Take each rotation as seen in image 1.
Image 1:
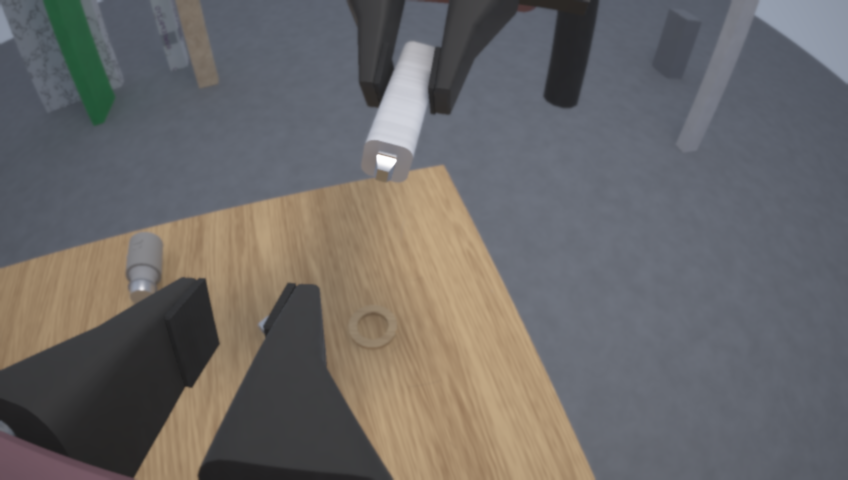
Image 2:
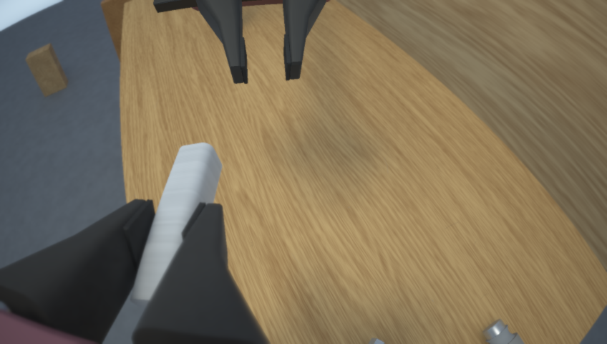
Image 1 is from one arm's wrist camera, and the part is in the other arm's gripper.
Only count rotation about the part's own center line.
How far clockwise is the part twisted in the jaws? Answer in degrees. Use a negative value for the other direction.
12
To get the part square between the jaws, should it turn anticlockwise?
yes
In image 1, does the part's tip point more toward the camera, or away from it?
toward
